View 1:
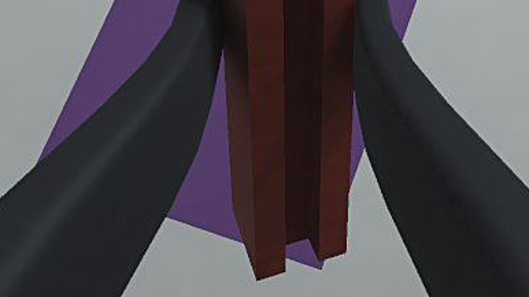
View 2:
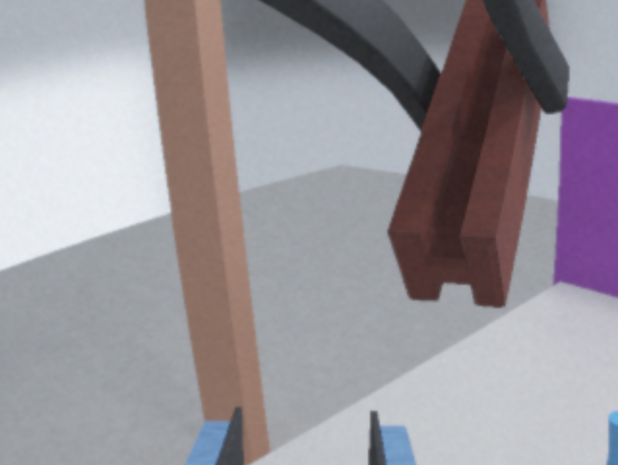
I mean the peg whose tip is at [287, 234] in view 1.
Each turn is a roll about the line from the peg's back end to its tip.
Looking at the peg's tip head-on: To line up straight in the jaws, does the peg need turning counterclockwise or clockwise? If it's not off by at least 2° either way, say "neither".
counterclockwise
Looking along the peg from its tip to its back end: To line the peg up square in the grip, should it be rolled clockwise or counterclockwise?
counterclockwise
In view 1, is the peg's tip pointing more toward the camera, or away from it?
away
